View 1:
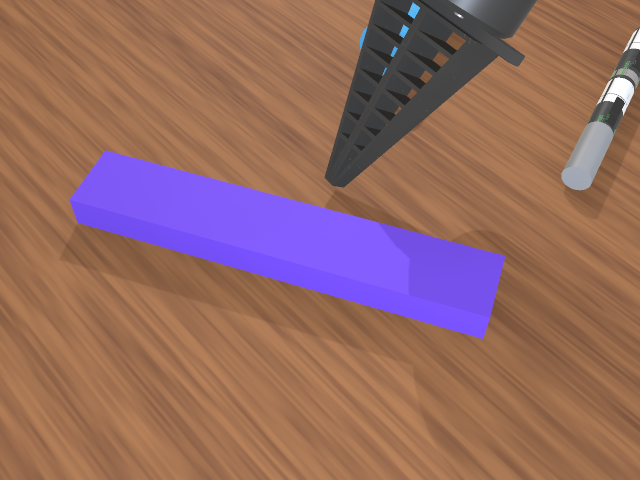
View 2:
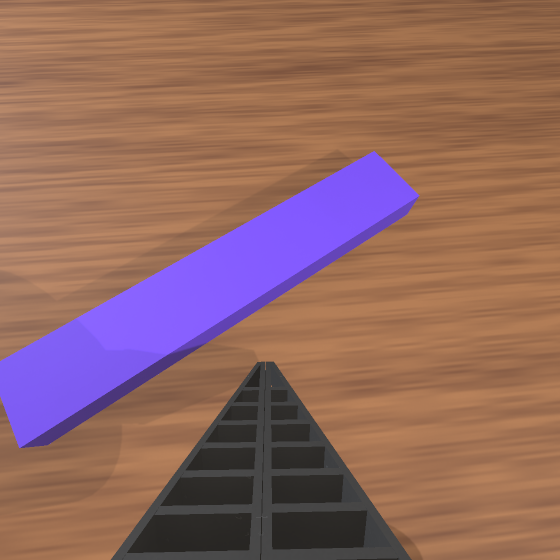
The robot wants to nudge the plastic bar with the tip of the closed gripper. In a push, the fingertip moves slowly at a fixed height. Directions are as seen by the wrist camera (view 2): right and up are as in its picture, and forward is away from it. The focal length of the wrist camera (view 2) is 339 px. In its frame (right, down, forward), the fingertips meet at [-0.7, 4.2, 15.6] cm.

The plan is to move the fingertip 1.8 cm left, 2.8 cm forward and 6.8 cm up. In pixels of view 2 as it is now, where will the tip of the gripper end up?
[235, 232]

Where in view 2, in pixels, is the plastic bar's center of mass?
[233, 278]

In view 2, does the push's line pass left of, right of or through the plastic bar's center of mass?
Right of it

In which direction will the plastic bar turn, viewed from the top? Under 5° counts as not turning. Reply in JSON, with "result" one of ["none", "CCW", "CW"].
{"result": "CCW"}

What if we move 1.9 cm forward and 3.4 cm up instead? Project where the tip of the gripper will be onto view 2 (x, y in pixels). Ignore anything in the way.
[267, 295]

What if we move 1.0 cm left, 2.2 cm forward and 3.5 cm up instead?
[248, 292]

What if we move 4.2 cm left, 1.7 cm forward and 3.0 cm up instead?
[183, 302]
